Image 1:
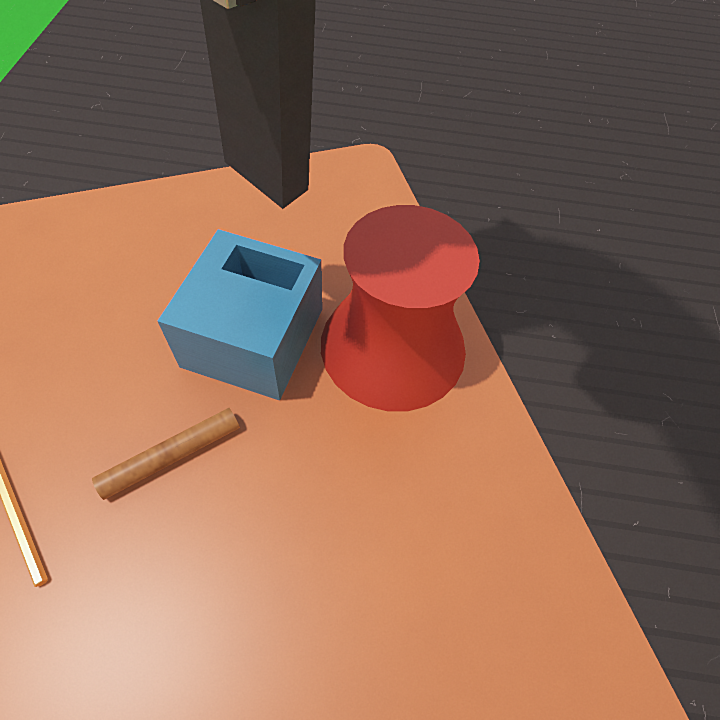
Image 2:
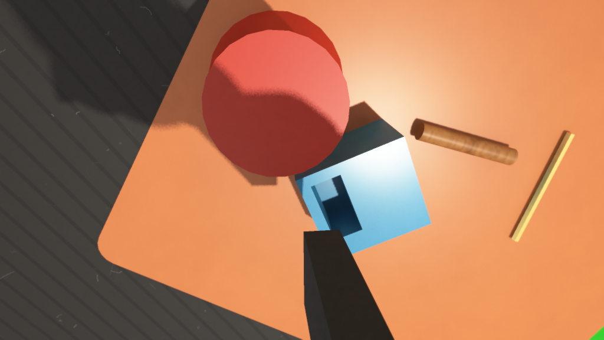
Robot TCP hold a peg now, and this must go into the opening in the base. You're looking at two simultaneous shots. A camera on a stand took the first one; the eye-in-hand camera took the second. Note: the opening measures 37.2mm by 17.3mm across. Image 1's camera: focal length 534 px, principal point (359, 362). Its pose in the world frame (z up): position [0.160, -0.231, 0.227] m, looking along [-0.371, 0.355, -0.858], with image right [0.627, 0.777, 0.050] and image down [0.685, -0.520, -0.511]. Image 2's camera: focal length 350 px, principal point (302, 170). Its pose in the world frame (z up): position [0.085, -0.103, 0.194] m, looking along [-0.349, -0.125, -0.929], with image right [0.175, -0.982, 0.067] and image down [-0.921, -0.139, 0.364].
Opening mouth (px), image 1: (263, 267)
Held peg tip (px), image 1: (266, 176)
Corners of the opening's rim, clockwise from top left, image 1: (236, 244), (304, 264), (291, 290), (221, 269)
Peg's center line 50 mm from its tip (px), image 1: (260, 73)
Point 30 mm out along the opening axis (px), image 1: (256, 222)
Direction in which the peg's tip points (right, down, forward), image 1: [-0.11, 0.41, 0.90]
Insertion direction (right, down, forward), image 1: [-0.05, 0.51, 0.86]
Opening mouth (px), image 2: (337, 208)
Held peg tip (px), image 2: (321, 267)
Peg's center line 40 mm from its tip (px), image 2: (340, 329)
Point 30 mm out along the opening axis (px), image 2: (347, 238)
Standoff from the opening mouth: 44 mm
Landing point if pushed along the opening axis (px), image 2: (312, 219)
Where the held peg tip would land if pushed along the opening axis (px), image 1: (275, 245)
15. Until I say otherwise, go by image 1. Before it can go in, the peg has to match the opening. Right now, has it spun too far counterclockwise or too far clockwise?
clockwise
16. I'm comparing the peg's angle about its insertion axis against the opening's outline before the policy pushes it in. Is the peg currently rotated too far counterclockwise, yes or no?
No.
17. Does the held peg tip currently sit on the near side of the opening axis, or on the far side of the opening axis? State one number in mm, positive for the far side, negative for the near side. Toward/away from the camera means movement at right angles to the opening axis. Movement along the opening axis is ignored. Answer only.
13
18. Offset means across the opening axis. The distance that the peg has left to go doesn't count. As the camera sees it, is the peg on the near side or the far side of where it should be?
the far side
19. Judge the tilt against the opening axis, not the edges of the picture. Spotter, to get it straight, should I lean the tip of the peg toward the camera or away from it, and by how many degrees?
Toward the camera, 7°
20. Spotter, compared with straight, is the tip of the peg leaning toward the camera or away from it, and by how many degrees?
Away from the camera, 7°
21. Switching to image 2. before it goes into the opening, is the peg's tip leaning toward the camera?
no
